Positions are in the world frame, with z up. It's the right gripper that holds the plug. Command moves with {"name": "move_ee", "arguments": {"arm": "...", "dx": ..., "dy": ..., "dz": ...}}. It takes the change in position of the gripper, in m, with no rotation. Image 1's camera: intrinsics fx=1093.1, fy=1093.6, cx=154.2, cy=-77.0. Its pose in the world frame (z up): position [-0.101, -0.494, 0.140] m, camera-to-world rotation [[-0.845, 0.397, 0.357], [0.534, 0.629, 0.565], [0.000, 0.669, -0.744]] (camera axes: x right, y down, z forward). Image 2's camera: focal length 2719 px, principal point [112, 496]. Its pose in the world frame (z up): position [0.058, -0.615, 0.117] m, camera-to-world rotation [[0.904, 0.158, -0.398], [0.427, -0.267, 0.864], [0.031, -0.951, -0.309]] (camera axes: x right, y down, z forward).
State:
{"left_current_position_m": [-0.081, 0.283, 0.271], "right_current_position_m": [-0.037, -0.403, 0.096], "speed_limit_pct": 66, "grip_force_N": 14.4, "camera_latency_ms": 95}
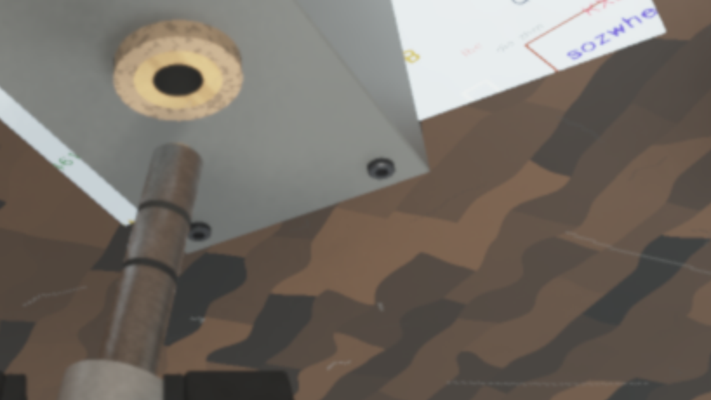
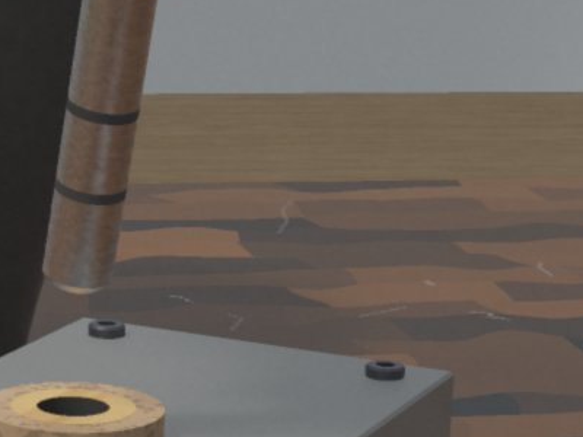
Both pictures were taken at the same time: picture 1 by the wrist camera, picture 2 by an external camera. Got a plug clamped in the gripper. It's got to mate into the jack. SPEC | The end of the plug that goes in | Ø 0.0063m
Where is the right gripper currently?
[-0.037, -0.403, 0.096]
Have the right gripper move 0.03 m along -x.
{"name": "move_ee", "arguments": {"arm": "right", "dx": -0.030, "dy": 0.000, "dz": 0.000}}
